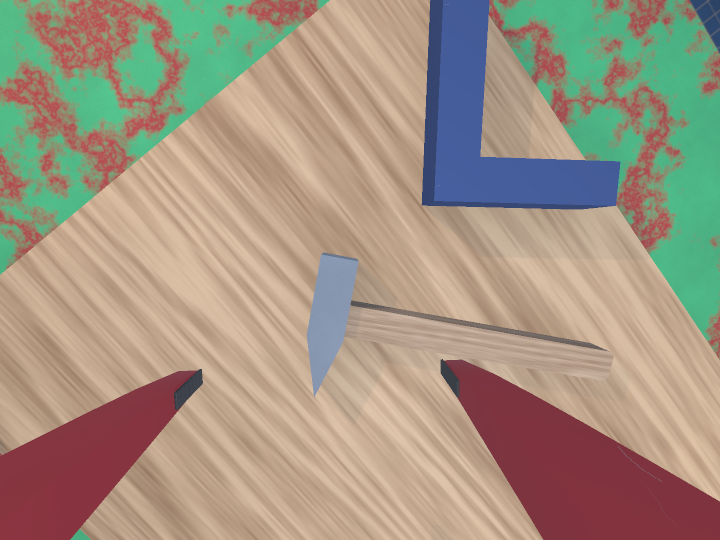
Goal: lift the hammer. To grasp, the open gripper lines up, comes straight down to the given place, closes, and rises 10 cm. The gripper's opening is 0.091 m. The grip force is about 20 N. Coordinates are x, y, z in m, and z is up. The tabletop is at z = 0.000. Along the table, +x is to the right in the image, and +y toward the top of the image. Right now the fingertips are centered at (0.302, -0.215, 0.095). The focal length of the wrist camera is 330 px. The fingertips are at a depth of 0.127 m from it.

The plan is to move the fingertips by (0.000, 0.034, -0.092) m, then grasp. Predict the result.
It's held firmly, and lifts cleanly.

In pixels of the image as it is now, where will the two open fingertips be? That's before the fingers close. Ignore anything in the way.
(261, 264) and (402, 260)

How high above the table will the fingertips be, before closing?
0.004 m
